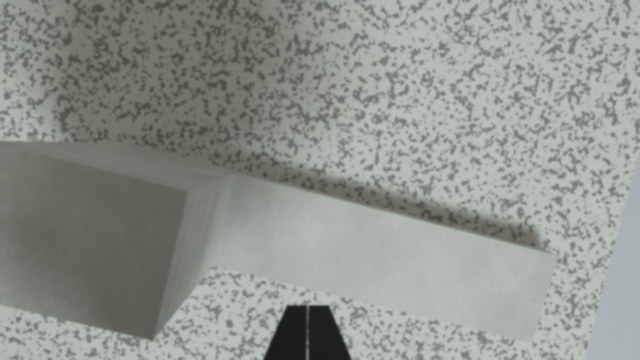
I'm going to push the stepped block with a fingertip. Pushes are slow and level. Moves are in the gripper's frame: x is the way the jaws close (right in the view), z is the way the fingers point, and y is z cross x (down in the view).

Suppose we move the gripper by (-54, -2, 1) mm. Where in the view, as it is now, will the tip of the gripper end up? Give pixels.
(99, 305)

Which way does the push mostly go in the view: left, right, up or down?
left

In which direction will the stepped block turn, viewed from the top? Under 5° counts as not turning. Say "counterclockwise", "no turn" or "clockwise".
clockwise
